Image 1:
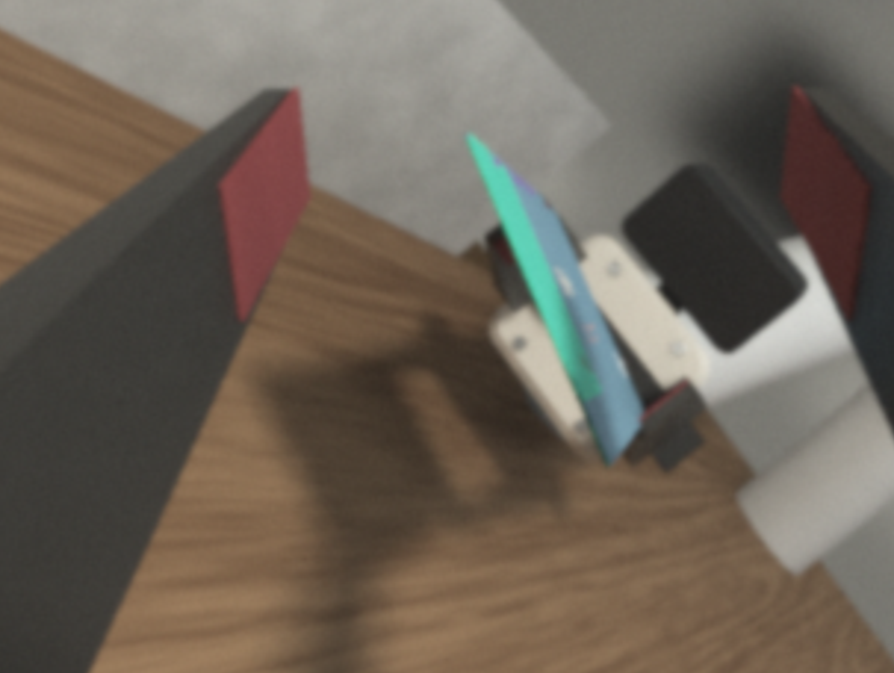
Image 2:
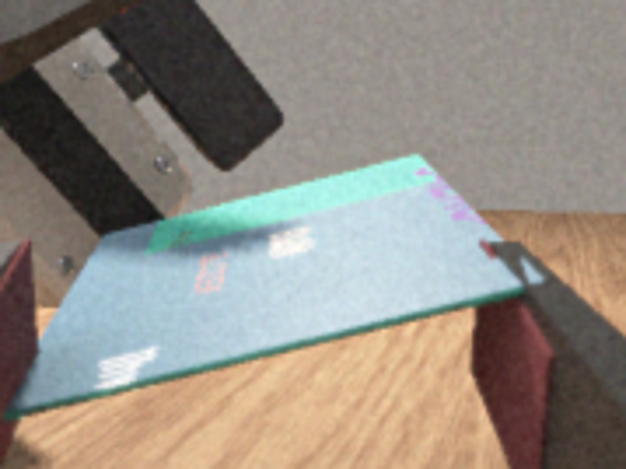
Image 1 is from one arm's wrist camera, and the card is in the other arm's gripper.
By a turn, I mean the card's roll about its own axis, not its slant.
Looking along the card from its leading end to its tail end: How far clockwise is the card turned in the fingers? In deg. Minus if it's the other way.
14.5
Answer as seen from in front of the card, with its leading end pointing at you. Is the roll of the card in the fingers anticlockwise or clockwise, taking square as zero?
Clockwise
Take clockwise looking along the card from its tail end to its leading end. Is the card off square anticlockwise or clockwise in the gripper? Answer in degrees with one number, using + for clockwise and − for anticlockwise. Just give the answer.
-14.5
